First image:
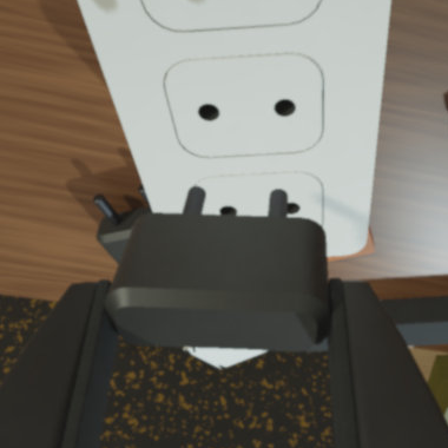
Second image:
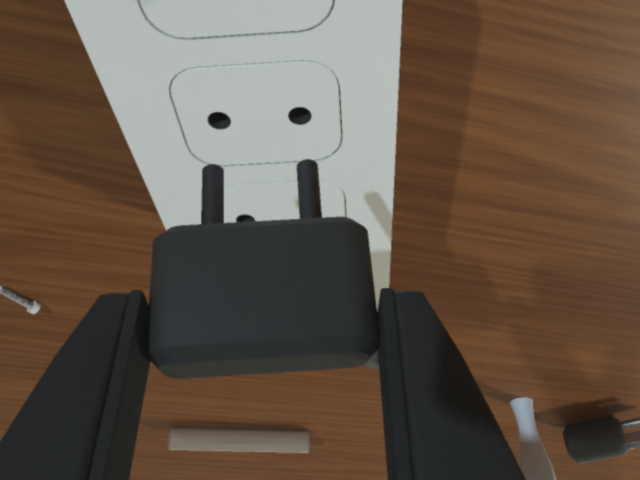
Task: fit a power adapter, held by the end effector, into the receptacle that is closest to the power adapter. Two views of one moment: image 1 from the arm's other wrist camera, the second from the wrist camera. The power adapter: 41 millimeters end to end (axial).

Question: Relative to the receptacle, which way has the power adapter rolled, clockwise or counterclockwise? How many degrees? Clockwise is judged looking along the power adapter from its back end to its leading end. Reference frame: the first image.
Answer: clockwise, 4.0°

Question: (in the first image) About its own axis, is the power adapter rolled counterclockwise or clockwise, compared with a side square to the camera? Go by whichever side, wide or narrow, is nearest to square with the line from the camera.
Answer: counterclockwise

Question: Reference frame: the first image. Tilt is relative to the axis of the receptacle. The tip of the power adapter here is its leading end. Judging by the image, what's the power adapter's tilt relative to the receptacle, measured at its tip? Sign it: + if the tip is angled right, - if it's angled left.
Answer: 4.0°

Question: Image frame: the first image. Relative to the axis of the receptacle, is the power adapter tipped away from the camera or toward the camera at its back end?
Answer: toward

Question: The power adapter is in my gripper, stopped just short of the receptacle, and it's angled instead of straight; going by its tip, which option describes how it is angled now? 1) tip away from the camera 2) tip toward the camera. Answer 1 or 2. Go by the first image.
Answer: 1

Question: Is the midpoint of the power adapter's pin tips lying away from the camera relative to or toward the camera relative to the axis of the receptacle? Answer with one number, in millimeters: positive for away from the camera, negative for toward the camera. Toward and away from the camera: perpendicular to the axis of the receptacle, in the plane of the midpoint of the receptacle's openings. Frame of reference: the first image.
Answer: 6.9

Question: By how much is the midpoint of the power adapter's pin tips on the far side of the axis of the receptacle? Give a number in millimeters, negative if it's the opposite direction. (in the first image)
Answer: 6.9

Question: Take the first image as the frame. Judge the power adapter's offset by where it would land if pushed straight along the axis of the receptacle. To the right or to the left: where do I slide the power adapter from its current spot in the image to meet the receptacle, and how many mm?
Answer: To the right, 1.3 mm

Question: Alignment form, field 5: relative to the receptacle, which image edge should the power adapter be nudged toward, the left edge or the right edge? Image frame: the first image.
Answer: Right edge

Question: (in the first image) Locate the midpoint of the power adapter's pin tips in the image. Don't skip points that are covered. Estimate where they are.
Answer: (238, 193)

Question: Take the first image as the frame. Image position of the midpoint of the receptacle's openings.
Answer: (246, 110)

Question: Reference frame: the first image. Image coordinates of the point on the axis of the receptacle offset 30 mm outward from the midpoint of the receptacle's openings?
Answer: (243, 198)

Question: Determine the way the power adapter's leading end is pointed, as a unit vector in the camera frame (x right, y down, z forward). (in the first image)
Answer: [0.05, -0.64, 0.77]

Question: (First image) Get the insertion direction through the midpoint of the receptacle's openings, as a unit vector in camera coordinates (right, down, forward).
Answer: [-0.01, -0.77, 0.63]

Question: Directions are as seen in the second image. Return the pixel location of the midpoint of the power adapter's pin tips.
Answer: (260, 166)

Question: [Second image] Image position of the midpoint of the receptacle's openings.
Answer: (259, 118)

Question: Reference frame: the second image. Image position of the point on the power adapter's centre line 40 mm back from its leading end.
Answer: (265, 360)

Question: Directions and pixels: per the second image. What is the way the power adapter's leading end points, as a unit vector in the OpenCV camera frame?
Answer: [-0.07, -0.90, 0.44]

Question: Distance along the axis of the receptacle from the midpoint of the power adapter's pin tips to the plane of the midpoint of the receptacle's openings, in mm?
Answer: 22.0 mm

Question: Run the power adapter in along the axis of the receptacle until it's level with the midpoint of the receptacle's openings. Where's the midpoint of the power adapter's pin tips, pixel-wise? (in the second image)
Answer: (264, 95)

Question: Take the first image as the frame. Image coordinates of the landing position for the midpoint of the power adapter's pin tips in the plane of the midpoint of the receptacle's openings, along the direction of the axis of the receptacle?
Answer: (240, 131)
